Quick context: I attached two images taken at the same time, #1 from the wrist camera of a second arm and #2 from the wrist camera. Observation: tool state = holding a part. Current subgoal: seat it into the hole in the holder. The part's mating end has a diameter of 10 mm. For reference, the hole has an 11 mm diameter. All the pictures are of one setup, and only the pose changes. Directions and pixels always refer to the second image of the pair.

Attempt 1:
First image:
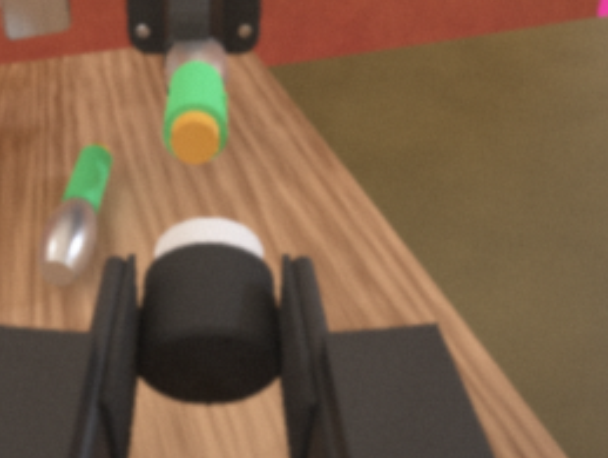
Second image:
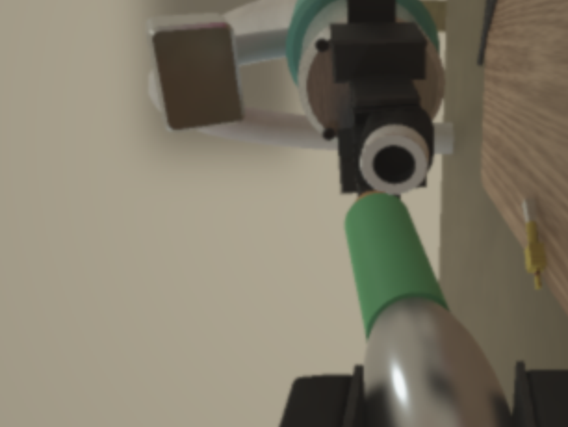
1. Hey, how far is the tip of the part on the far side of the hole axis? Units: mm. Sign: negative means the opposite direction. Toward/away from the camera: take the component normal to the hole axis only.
-2.4
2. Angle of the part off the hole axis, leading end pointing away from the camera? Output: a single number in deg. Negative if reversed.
4
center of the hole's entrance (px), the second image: [394, 164]

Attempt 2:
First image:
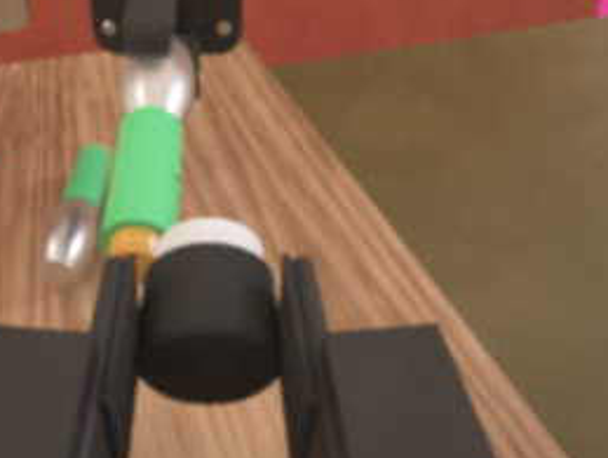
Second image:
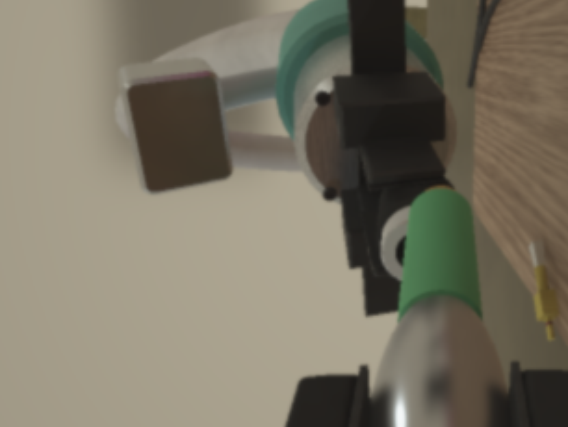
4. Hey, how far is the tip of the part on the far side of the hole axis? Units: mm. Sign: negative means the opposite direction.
-12.6
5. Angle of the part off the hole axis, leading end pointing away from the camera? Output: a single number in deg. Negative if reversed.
0
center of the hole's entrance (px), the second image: [420, 252]
